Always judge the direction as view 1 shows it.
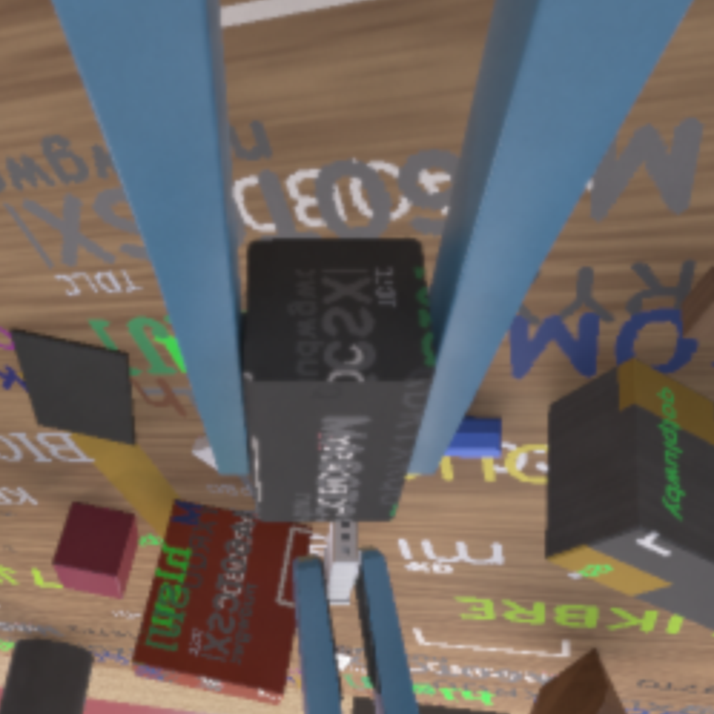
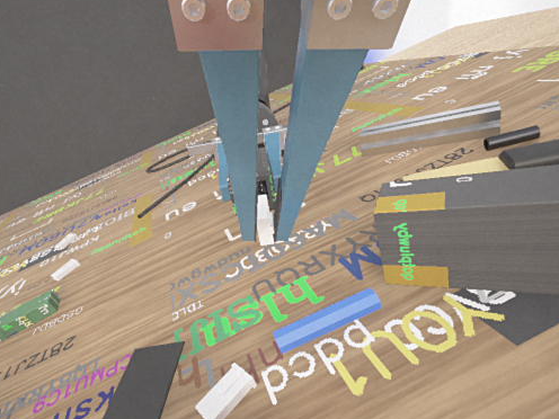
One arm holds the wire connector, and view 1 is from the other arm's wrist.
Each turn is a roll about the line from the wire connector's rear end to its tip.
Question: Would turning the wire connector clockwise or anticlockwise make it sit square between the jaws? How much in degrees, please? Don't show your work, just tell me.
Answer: 11 degrees anticlockwise

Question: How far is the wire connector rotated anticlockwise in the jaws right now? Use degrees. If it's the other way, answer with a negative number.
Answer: -11

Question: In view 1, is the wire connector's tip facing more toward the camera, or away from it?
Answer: toward
